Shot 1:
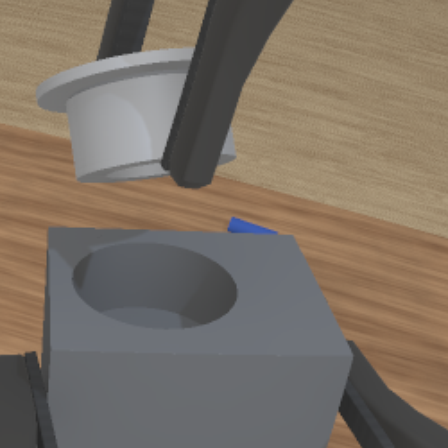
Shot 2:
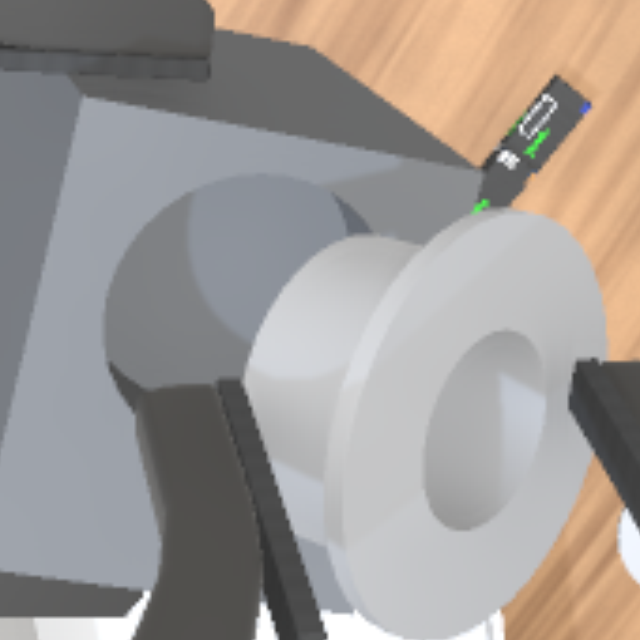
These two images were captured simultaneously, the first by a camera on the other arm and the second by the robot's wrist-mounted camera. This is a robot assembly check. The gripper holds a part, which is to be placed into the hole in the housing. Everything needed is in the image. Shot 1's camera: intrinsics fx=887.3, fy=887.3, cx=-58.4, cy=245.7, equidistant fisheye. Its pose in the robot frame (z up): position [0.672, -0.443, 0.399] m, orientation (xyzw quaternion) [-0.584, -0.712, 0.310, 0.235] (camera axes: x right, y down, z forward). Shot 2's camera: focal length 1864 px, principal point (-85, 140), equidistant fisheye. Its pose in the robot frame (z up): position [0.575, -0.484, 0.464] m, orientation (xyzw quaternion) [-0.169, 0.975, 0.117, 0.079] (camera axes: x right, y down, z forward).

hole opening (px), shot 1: (155, 282)
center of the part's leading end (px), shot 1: (156, 169)
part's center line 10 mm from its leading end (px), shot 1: (147, 113)
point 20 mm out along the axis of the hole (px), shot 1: (166, 181)
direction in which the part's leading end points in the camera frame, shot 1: [0.12, 0.99, -0.06]
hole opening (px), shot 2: (250, 319)
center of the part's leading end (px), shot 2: (344, 386)
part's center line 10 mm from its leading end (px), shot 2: (429, 413)
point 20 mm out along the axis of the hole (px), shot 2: (303, 392)
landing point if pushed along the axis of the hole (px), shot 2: (285, 311)
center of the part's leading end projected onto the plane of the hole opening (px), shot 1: (145, 272)
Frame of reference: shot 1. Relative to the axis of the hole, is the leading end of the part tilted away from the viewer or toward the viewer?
toward
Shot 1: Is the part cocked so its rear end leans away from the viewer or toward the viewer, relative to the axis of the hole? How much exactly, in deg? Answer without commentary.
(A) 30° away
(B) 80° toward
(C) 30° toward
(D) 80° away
A
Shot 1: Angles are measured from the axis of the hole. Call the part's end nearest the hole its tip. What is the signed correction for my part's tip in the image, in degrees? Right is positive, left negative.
-14°
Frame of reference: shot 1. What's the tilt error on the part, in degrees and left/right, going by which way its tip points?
14° right
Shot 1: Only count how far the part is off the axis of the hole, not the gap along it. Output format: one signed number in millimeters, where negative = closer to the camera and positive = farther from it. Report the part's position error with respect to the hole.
3
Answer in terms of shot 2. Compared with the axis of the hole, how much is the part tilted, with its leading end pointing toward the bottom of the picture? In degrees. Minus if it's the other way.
3
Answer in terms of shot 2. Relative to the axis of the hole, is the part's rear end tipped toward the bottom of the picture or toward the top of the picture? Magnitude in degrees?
3° up
